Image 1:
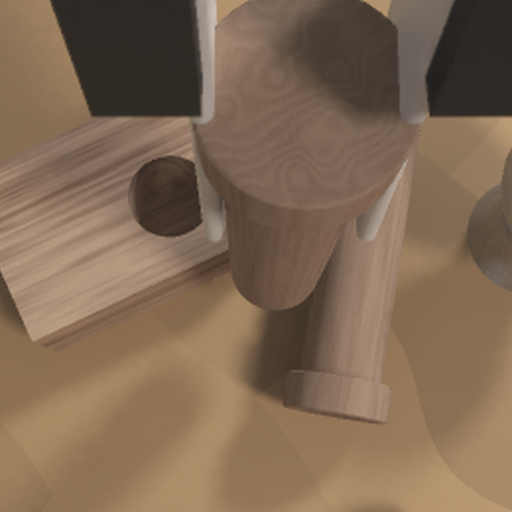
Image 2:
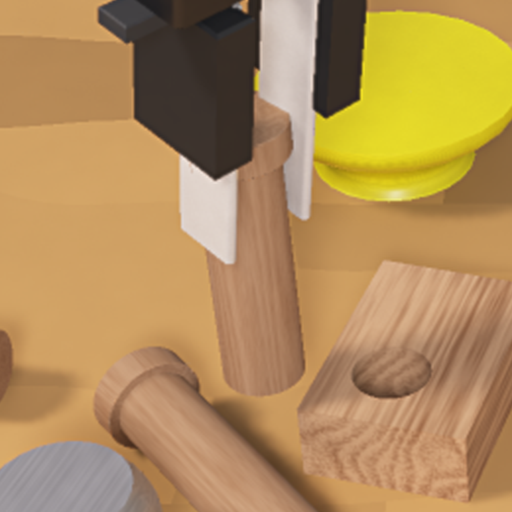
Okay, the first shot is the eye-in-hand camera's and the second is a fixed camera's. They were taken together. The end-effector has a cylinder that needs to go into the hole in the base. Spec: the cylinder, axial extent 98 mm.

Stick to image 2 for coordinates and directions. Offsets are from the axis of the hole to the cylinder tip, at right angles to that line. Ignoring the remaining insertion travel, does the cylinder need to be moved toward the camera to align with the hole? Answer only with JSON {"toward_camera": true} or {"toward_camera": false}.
{"toward_camera": false}
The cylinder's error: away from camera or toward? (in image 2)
Toward the camera.
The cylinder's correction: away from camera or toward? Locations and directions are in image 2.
Away from the camera.
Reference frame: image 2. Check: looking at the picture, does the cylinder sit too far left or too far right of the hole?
Too far left
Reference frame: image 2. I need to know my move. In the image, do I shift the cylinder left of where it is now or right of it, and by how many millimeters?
Right of it, 41 mm
